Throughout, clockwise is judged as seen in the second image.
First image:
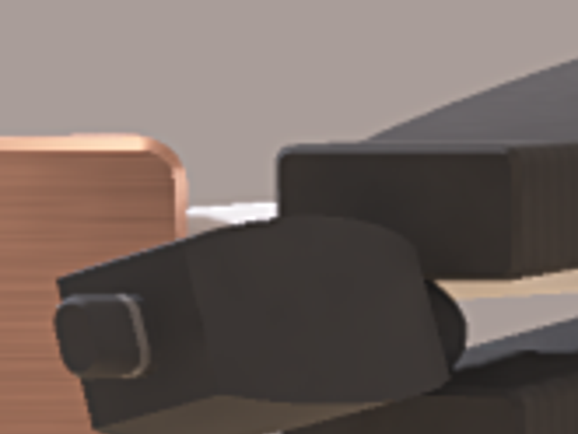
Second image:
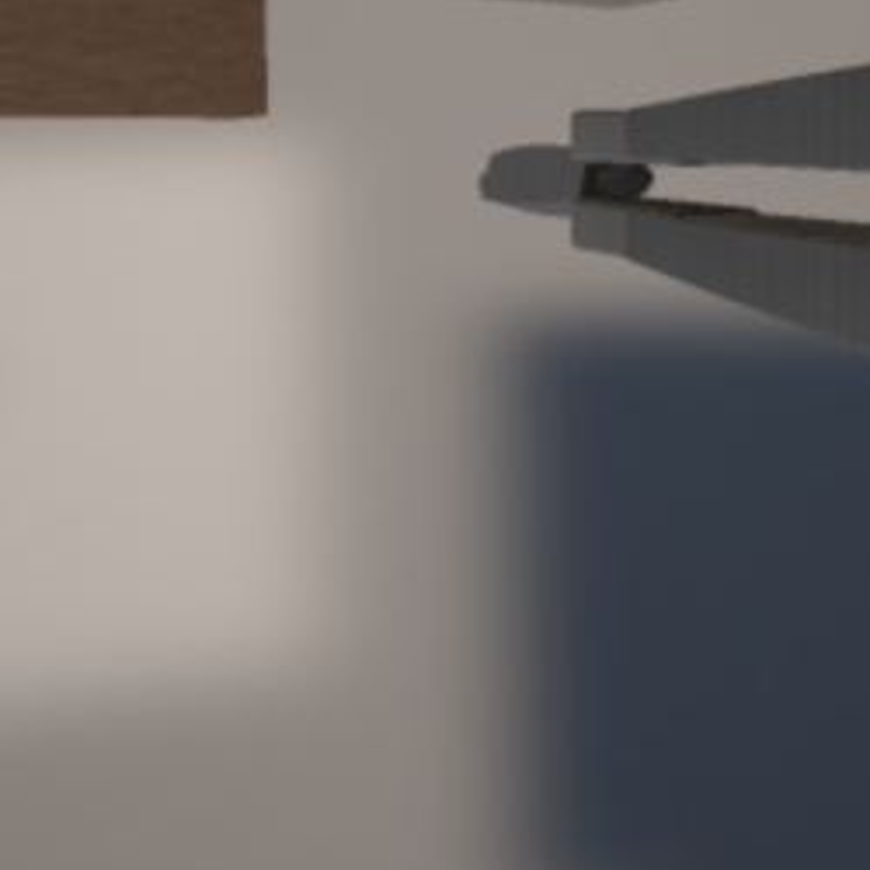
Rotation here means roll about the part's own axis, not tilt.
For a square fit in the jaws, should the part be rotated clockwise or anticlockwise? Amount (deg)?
16.3 degrees anticlockwise
